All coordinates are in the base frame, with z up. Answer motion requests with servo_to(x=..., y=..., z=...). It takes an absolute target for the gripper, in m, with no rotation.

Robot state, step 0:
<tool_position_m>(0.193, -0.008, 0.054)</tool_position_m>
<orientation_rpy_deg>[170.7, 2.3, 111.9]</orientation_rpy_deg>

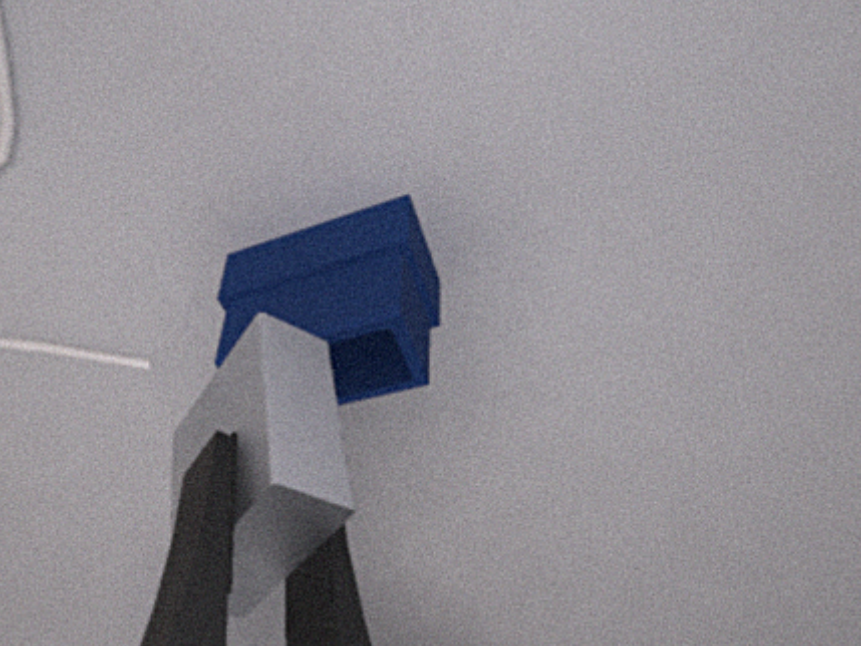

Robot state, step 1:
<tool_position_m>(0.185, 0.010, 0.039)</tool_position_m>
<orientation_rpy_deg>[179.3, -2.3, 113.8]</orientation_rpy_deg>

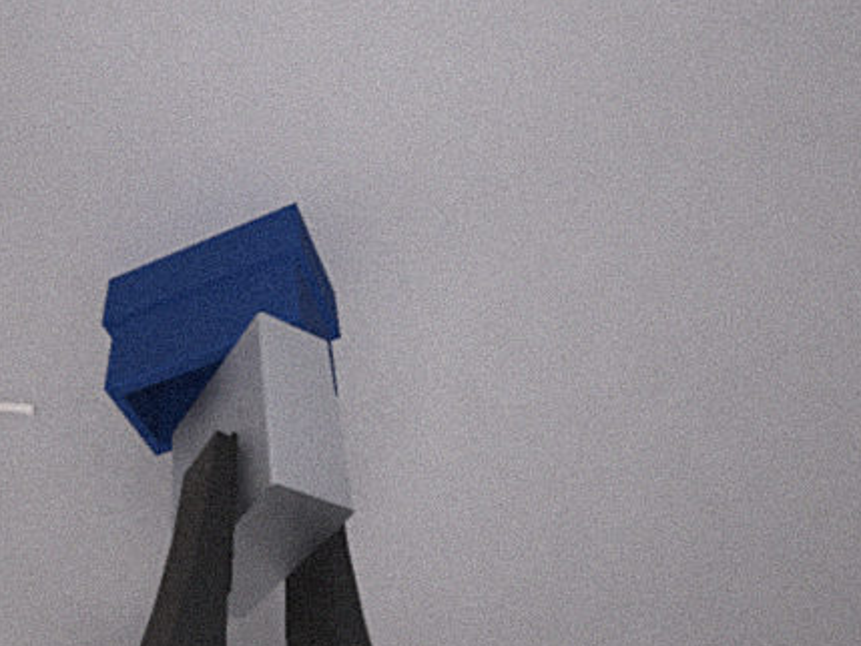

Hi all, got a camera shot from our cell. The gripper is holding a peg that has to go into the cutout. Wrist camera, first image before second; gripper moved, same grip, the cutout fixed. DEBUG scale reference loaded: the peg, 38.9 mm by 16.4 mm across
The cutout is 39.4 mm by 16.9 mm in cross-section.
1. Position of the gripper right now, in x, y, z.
(0.185, 0.010, 0.039)
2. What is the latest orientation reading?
[179.3, -2.3, 113.8]
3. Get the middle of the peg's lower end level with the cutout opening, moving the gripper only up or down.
servo_to(x=0.185, y=0.010, z=0.037)
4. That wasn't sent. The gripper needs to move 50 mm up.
servo_to(x=0.185, y=0.010, z=0.089)
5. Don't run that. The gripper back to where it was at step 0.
servo_to(x=0.193, y=-0.008, z=0.054)
